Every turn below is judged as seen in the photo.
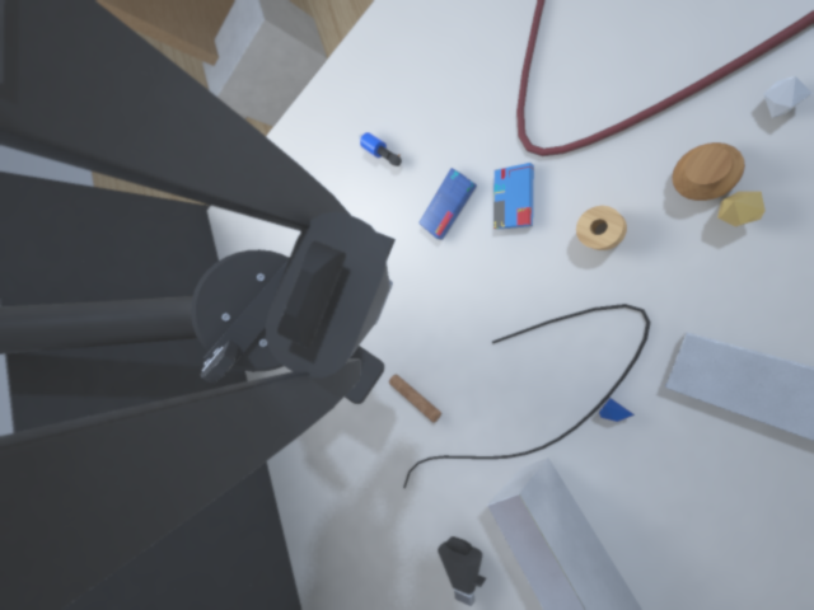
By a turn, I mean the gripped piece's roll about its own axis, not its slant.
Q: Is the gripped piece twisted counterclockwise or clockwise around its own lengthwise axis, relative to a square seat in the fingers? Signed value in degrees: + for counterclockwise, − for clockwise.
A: -23
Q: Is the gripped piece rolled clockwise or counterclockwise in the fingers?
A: Clockwise
